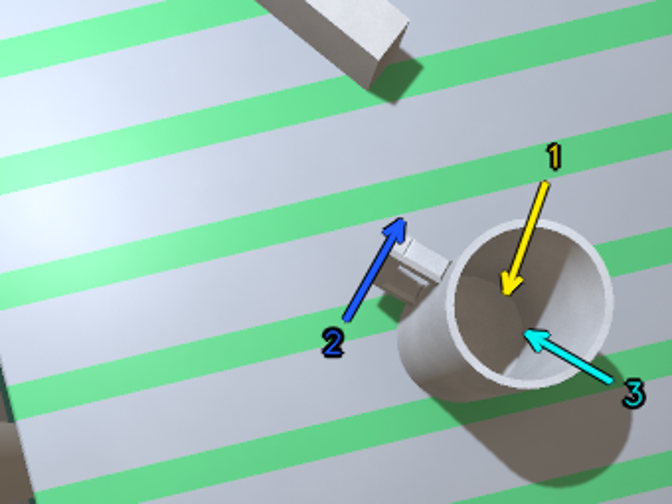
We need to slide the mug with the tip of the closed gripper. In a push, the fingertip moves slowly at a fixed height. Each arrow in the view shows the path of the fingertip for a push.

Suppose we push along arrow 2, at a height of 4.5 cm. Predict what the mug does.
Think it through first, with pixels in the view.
The push goes from (346, 318) to (400, 222).
In the view, it goes mostly up.
The center of mass is at (475, 318). Projected to the push's height, it's at (485, 313).
The push's line passes left of the center of mass.
Pushing up, left of the center of mass, turns it clockwise.
Answer: It slides, and turns clockwise by about 30° (seen from above).
